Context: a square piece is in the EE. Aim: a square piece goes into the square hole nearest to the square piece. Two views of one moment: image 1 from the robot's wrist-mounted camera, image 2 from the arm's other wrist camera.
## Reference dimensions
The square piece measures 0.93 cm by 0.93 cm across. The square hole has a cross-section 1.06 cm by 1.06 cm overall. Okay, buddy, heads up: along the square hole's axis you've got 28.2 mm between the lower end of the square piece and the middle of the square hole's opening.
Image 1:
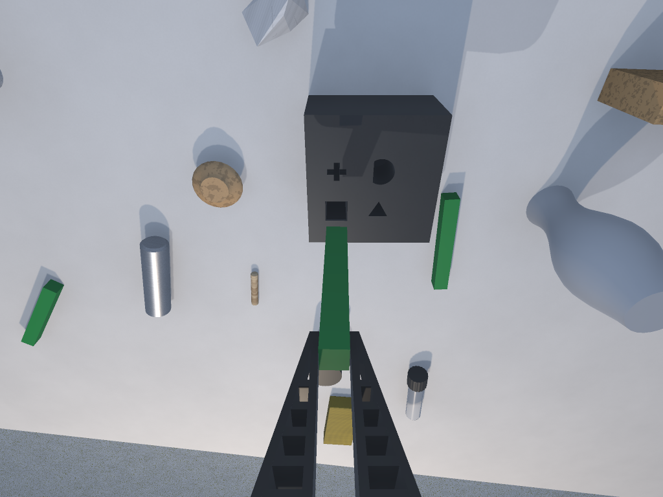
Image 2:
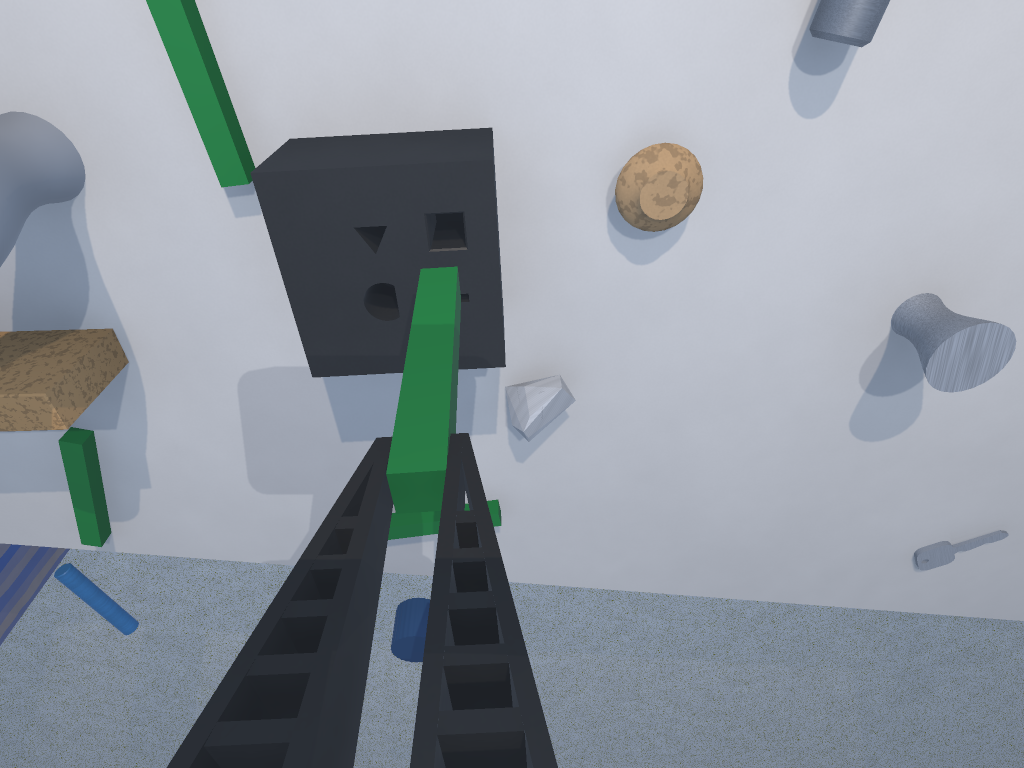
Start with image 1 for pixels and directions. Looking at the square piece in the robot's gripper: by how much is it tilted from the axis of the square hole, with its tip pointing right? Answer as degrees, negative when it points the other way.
+1.0
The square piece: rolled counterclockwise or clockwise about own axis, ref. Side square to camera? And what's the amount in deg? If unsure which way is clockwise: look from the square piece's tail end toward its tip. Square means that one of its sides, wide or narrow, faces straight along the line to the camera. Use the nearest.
0.5 deg counterclockwise
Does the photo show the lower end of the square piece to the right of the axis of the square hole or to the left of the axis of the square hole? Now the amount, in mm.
0.0 mm
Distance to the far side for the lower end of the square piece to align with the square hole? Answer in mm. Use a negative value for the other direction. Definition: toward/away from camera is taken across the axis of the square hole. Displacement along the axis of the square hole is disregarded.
+3.0
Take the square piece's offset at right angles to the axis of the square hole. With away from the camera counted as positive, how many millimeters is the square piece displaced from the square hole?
-3.0 mm
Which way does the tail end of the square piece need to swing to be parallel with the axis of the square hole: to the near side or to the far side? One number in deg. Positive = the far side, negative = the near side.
+1.3
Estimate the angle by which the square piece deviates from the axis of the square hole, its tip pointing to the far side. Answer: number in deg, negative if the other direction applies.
+1.3
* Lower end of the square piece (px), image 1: [336, 235]
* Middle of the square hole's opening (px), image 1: [336, 211]
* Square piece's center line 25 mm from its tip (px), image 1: [336, 267]
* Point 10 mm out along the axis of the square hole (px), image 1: [336, 220]
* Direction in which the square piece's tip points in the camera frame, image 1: [0.02, -0.55, 0.83]
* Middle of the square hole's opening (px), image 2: [446, 232]
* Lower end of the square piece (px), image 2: [441, 284]
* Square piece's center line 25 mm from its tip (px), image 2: [436, 336]
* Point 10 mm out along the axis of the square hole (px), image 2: [444, 245]
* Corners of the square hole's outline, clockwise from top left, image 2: [425, 215], [462, 213], [466, 248], [430, 250]
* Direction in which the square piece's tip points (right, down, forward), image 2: [-0.05, -0.60, 0.80]
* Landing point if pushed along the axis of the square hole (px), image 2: [447, 241]
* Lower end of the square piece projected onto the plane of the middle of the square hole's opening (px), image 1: [336, 206]
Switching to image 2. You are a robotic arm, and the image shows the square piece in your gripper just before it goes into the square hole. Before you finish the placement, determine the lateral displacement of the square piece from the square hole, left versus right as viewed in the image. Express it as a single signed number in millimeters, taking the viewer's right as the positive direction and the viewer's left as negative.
+0.8 mm
